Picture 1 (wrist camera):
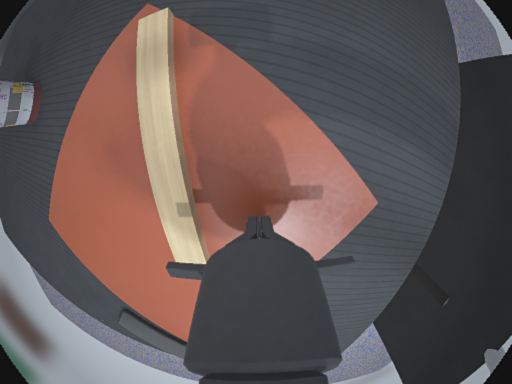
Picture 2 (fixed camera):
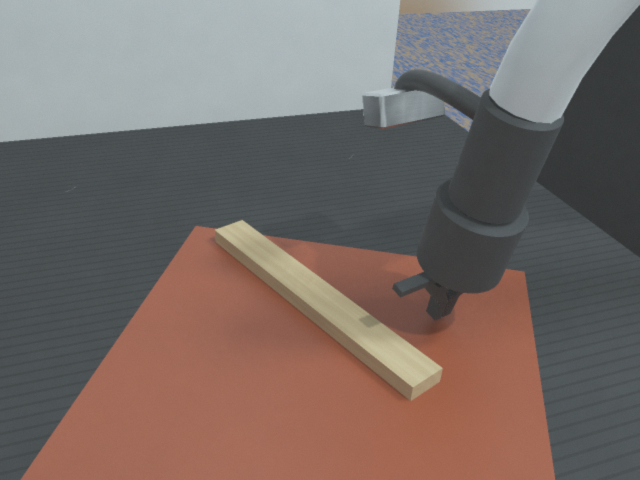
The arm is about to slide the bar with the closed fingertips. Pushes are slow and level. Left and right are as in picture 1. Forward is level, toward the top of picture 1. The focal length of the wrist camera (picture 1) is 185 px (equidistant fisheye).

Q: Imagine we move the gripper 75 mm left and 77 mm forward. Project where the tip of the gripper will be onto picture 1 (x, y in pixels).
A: (157, 121)

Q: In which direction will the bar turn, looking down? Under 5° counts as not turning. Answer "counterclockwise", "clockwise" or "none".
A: none
